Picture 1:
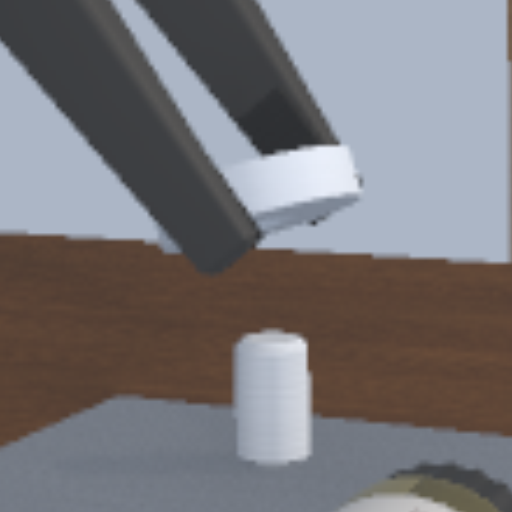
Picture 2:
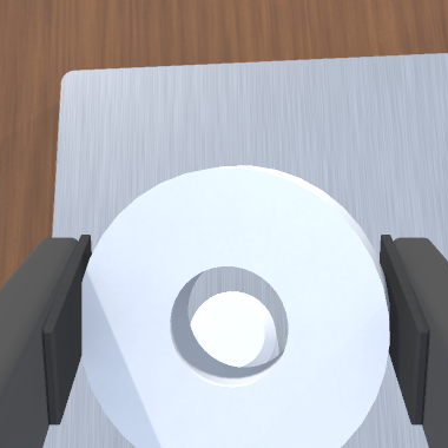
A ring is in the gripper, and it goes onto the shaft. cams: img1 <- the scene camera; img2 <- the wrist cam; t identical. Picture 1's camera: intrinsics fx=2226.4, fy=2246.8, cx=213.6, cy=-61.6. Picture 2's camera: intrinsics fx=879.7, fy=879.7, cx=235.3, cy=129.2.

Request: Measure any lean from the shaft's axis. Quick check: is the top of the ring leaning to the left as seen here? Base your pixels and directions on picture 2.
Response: Yes.
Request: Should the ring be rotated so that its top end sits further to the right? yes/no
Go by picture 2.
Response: yes
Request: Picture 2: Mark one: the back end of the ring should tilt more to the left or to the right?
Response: right
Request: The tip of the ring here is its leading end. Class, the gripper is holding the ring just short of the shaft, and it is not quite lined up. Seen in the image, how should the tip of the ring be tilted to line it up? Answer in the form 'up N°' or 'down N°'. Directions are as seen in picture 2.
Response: down 20°
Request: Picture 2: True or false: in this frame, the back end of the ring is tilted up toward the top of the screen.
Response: False
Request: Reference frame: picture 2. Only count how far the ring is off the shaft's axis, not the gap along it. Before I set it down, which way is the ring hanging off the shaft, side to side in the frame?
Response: Right
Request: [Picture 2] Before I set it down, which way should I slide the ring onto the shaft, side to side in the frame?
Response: Left
